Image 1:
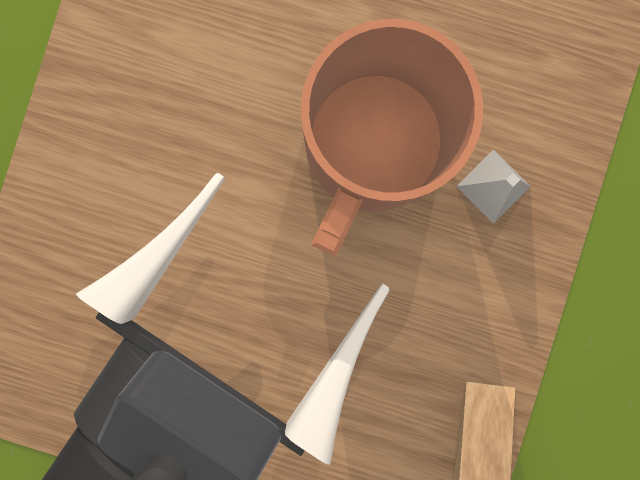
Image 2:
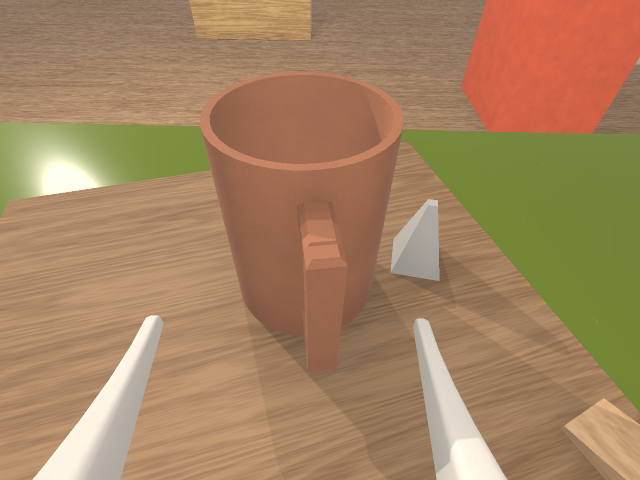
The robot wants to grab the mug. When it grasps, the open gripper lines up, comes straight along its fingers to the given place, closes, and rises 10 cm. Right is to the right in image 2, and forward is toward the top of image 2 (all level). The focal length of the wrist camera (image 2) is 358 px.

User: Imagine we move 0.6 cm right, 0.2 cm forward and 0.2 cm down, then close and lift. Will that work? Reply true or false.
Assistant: true
